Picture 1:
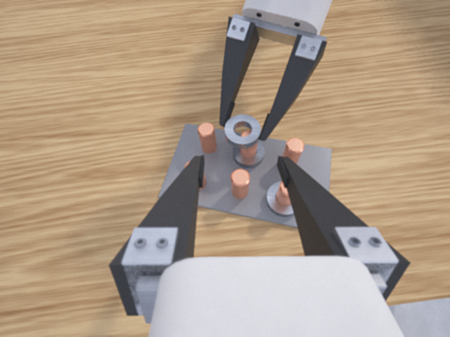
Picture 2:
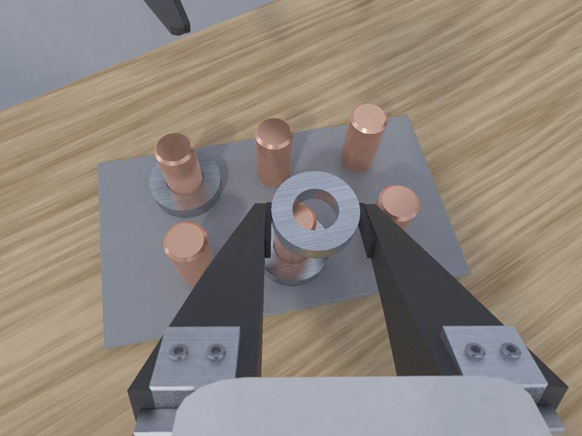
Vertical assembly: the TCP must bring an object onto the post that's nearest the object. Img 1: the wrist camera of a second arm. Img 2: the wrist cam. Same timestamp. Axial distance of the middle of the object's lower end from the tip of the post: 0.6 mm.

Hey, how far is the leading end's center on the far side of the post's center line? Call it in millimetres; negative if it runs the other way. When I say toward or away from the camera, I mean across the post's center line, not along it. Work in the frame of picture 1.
+2
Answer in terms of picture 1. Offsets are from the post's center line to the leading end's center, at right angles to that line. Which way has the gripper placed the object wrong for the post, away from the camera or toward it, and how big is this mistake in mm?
Away from the camera, 2 mm.
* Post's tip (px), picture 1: (249, 136)
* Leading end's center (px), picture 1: (242, 133)
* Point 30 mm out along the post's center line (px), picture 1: (251, 117)
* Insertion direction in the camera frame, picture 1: [0.03, 0.46, 0.89]
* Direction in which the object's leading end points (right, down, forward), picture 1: [0.03, 0.46, 0.89]
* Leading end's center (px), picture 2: (314, 218)
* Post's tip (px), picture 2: (295, 220)
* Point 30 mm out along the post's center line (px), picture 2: (299, 183)
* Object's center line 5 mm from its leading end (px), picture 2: (315, 213)
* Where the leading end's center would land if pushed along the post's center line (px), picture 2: (313, 219)
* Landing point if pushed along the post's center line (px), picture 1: (242, 134)
